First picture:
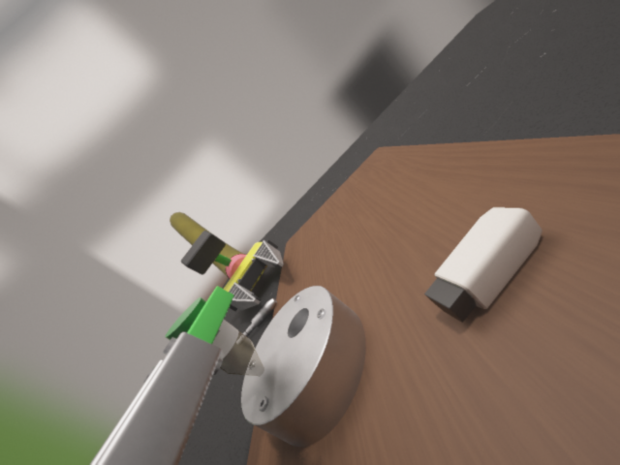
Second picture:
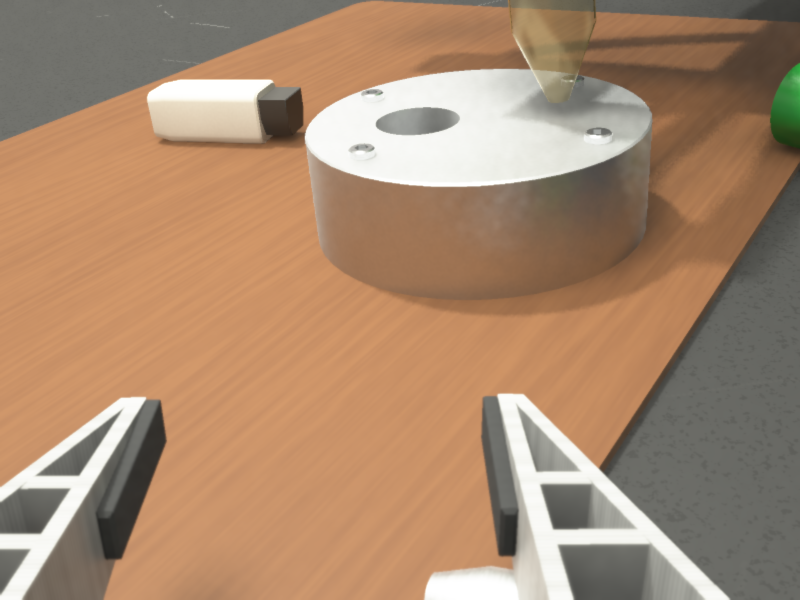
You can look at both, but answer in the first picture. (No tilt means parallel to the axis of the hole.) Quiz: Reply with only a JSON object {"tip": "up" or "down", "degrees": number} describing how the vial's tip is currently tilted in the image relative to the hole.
{"tip": "down", "degrees": 4}
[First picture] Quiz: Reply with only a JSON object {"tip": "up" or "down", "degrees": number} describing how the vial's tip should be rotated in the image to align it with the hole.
{"tip": "up", "degrees": 4}
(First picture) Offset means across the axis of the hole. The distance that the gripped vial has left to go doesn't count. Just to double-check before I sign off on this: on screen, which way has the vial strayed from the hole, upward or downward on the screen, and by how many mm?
Downward, 33 mm
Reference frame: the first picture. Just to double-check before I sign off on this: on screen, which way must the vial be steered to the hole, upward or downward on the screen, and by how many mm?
Upward, 33 mm
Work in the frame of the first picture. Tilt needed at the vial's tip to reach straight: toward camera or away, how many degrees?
Toward, 3°
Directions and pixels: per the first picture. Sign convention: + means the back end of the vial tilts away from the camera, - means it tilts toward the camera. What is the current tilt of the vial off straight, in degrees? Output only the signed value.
-3
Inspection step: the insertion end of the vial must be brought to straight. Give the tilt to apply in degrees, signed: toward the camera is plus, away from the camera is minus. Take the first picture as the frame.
3°
